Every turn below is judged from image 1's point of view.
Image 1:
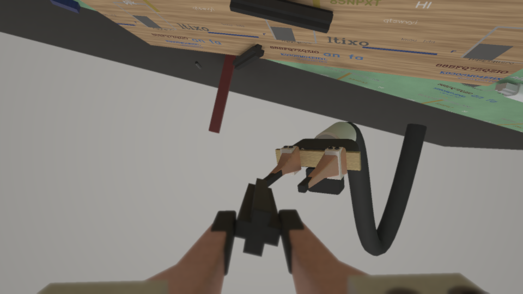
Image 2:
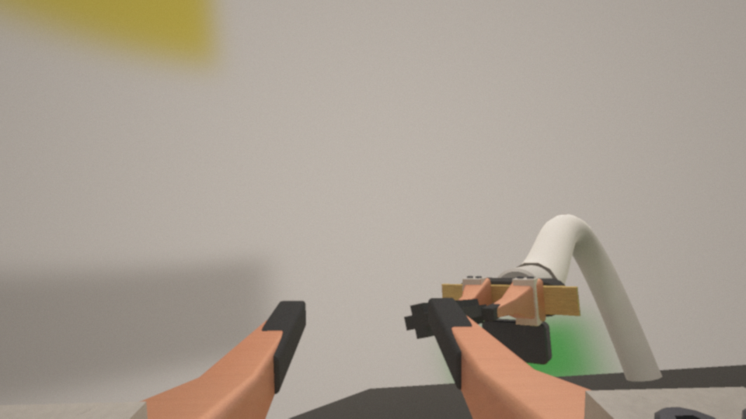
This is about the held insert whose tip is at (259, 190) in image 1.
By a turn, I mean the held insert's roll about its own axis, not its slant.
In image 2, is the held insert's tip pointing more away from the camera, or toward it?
toward
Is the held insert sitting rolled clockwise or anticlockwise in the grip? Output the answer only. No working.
clockwise
